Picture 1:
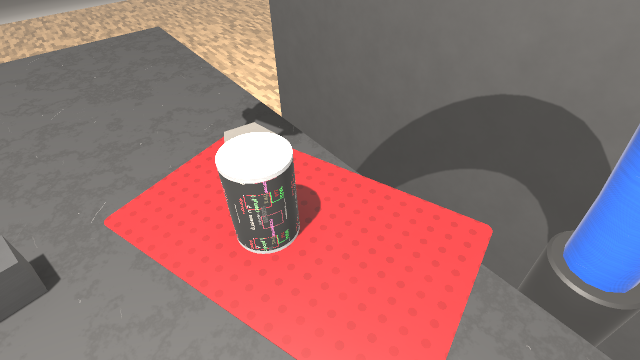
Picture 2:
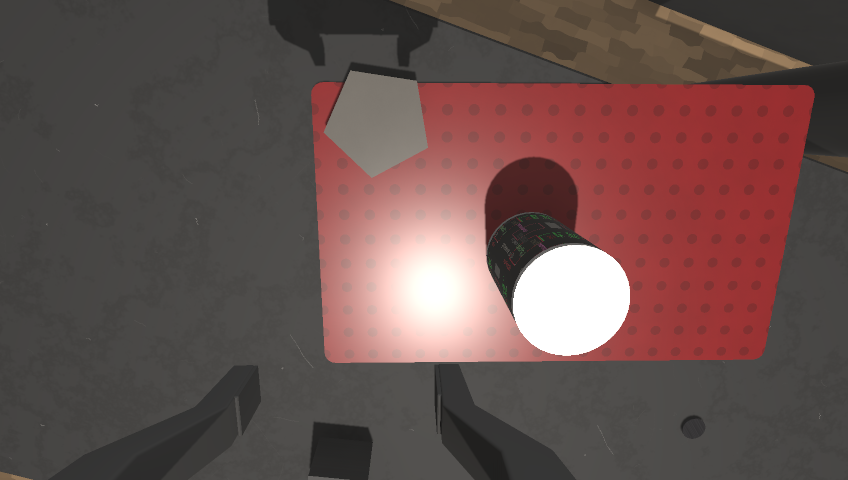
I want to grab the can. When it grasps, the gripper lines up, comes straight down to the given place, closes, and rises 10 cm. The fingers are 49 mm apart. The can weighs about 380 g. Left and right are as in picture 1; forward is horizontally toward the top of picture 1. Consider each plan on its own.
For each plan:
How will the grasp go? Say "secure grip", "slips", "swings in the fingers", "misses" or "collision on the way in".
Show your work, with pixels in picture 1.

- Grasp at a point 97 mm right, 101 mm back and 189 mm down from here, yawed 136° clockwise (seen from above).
Open fingertips: (251, 187) and (299, 180)
Their height above the table: 75 mm
Way in: a finger hits the can at (246, 164).
Answer: collision on the way in

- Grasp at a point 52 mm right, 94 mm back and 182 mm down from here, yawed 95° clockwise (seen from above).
Open fingertips: (213, 188) and (249, 162)
Their height above the table: 82 mm
Way in: a finger hits the can at (241, 139).
Answer: collision on the way in
